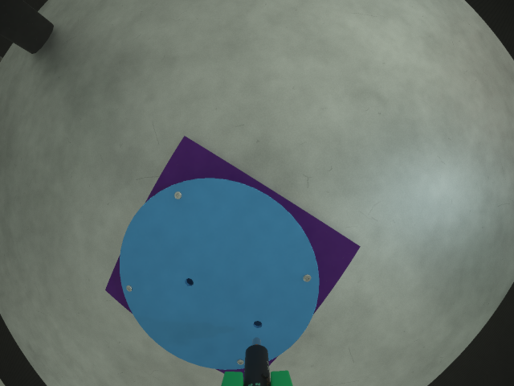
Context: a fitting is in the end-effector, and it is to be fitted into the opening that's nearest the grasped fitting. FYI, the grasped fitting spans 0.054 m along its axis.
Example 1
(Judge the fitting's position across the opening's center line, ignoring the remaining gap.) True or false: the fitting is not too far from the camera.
False
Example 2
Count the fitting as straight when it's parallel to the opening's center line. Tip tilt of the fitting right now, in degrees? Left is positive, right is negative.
+4°
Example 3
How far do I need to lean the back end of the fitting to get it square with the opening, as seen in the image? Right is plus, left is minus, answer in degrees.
-4°
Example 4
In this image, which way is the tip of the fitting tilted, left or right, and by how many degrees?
Left, 4 degrees
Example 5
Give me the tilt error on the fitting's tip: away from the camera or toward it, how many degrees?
Toward the camera, 2°
